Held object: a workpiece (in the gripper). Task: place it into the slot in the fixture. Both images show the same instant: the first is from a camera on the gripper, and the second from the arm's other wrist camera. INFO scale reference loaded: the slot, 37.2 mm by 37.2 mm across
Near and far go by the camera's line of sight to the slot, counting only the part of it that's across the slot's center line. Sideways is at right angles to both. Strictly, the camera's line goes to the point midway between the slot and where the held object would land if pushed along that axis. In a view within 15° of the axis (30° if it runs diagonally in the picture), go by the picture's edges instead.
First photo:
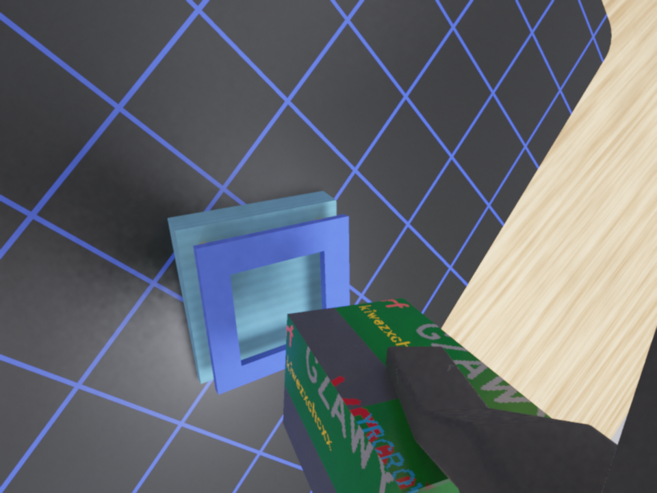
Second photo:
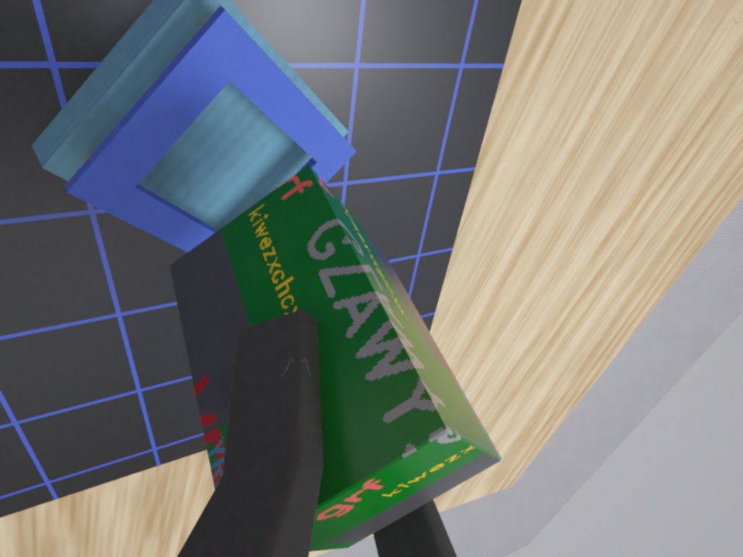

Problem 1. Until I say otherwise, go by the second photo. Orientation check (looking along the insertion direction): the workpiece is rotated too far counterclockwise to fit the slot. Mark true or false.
False
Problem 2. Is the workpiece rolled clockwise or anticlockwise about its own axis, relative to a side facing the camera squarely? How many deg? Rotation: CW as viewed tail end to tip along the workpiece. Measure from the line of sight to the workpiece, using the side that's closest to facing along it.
anticlockwise, 20 degrees
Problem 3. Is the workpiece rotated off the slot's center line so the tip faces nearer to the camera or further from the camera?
nearer
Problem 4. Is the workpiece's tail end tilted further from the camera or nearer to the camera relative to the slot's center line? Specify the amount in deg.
further, 3 degrees
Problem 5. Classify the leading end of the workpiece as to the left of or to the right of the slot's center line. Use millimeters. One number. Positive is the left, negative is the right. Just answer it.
0.2
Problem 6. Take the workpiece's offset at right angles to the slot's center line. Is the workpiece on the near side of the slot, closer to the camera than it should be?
Yes
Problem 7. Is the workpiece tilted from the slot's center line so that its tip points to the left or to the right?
right
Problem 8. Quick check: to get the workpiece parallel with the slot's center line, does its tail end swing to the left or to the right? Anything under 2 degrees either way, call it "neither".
right
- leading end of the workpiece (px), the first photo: (343, 359)
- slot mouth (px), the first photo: (283, 307)
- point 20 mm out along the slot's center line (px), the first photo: (309, 332)
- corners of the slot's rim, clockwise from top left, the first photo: (230, 274), (324, 250), (327, 334), (241, 366)
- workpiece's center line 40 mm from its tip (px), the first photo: (419, 462)
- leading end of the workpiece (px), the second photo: (286, 255)
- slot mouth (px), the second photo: (234, 173)
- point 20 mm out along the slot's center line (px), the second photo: (258, 211)
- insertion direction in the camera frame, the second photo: [-0.50, -0.63, 0.60]
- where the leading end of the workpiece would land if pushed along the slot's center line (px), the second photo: (231, 171)
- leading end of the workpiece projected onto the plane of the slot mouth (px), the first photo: (283, 304)
